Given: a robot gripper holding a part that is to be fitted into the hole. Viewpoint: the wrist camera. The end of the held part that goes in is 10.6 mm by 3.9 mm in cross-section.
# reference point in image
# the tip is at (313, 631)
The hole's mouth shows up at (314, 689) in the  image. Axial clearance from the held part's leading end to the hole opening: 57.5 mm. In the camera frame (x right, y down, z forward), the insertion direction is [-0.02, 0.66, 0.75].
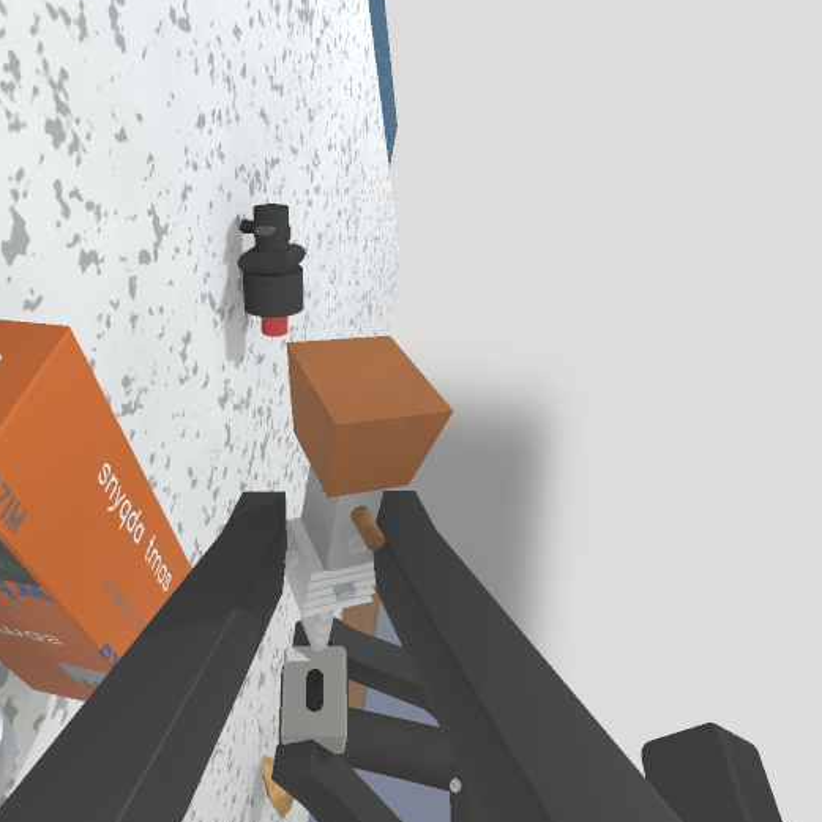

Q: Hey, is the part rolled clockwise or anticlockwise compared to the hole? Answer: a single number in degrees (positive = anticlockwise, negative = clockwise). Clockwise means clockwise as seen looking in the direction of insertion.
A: 19.6

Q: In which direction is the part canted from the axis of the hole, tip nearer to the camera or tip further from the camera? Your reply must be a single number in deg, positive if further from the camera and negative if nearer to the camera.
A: -16.9

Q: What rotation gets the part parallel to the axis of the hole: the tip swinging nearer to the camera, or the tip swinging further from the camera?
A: Further

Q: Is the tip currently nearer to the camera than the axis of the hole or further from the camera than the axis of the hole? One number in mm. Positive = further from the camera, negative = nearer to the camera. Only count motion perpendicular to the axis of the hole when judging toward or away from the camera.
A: -3.9

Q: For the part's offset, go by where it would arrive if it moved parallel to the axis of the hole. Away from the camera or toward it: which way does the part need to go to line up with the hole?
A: away

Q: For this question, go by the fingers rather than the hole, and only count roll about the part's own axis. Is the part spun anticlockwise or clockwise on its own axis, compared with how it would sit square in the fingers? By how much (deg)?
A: 20.6° anticlockwise

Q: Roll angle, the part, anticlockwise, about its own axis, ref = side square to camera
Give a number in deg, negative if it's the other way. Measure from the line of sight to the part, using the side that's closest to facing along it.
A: 29.9

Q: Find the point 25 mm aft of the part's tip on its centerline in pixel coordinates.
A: (329, 556)

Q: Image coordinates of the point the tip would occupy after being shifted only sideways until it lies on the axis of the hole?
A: (316, 615)

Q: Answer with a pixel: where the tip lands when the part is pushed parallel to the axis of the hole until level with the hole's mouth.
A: (312, 704)

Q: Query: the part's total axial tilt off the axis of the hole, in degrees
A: 18.2

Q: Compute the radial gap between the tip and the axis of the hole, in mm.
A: 3.9
